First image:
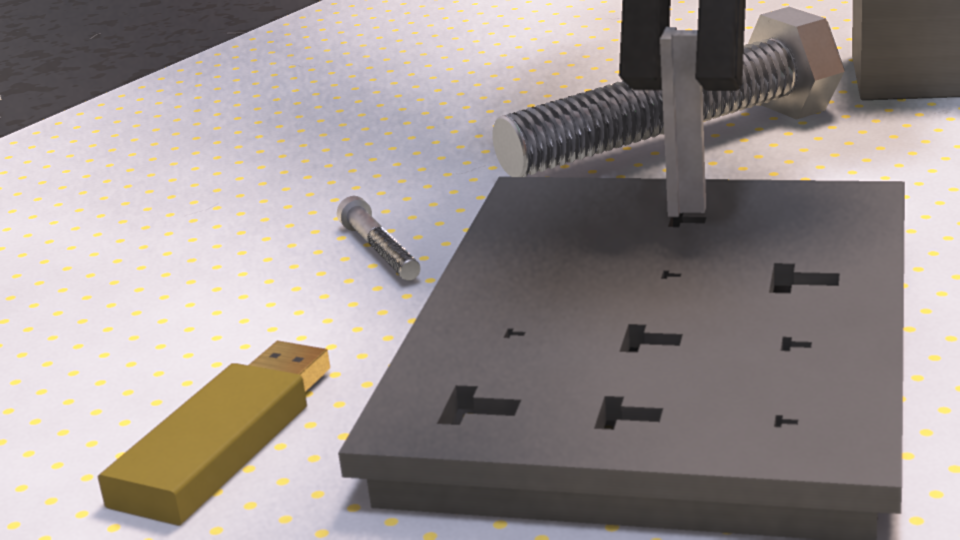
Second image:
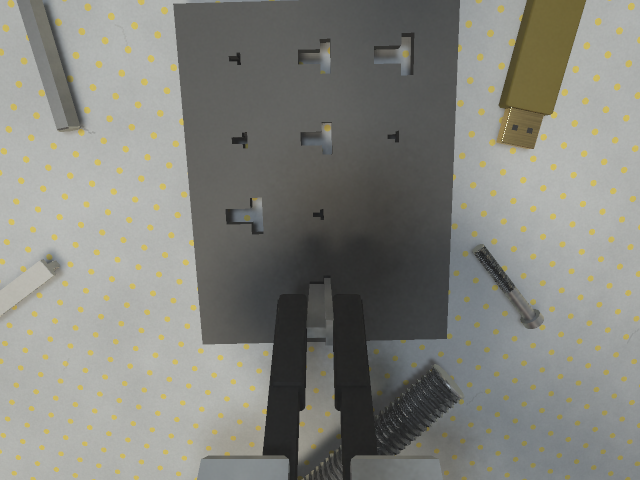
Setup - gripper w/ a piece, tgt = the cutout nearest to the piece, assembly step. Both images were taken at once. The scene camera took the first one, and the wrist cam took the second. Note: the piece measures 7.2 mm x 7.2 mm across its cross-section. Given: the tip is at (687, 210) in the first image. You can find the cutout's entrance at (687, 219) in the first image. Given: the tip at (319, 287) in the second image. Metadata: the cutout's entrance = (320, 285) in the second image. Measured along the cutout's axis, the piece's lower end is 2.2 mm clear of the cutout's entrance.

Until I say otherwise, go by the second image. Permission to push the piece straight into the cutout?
Yes. It's lined up and straight, so guide it straight in.
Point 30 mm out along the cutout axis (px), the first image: (682, 83)
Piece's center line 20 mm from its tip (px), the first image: (684, 120)
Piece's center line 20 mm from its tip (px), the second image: (319, 307)
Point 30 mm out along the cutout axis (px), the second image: (320, 318)
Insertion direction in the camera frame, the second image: [0.00, -0.20, 0.98]
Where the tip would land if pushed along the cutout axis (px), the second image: (319, 285)
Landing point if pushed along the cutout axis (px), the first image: (688, 219)
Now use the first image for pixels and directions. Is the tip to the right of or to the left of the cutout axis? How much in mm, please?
Right, 0.1 mm
